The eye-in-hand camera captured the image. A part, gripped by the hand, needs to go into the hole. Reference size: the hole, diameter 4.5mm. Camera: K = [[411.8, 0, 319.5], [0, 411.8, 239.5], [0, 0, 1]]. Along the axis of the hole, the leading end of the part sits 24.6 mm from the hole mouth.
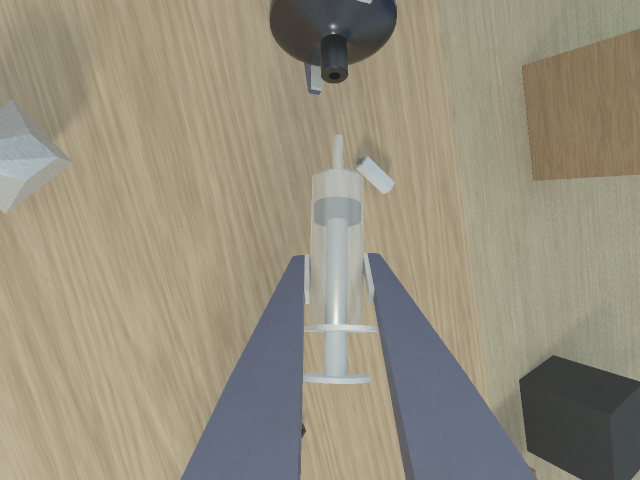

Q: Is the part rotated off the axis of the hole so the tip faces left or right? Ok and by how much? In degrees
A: Right, 2°

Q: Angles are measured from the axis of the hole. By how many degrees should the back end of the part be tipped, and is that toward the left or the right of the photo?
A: 2°, toward the right.
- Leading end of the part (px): (338, 136)
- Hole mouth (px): (334, 75)
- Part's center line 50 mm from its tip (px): (336, 273)
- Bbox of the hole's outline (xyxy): [328, 72, 340, 79]
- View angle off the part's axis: 62°
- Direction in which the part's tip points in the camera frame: [0.02, -0.97, 0.24]
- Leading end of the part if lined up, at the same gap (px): (336, 135)
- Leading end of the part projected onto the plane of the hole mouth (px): (336, 77)
